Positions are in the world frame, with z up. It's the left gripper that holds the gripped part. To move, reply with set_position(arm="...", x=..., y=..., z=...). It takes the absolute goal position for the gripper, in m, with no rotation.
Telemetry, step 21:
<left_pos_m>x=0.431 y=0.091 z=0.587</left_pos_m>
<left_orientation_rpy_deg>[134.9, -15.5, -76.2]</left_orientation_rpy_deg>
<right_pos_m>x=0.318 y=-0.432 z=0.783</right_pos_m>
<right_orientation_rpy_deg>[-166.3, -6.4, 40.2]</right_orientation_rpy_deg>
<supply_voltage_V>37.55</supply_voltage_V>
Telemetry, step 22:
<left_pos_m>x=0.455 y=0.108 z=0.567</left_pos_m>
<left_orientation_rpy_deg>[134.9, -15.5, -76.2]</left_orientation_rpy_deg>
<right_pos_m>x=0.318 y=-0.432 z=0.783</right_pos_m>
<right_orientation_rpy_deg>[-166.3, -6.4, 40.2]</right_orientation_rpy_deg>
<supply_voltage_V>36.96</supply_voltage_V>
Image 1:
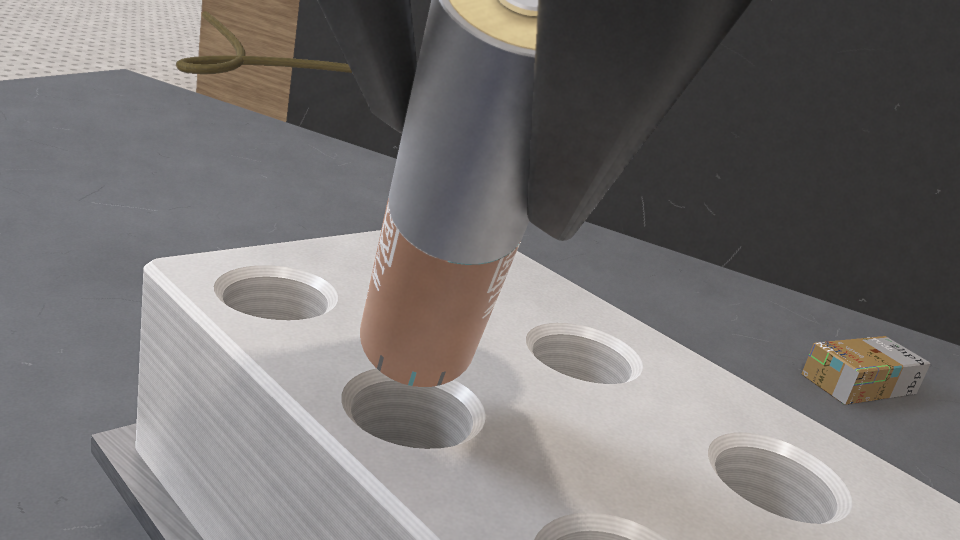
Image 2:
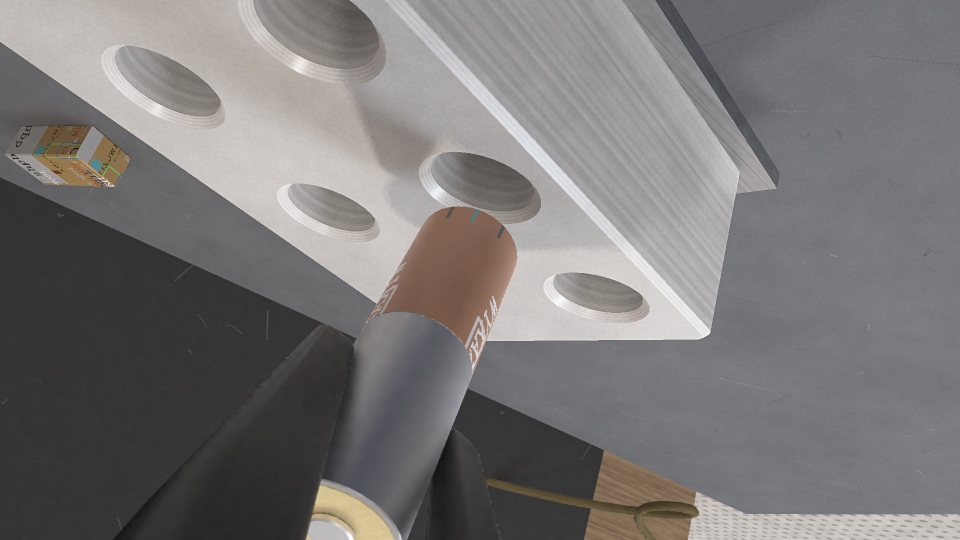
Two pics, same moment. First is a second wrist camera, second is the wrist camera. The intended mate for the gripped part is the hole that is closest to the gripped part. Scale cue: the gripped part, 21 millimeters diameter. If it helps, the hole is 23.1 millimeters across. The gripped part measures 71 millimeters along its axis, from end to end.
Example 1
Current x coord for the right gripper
0.318

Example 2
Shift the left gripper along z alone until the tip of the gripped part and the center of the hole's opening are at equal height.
set_position(arm="left", x=0.455, y=0.108, z=0.553)

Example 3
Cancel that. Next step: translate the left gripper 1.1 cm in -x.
set_position(arm="left", x=0.444, y=0.108, z=0.567)

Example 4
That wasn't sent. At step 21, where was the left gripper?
x=0.431 y=0.091 z=0.587

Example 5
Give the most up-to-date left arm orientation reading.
[134.9, -15.5, -76.2]
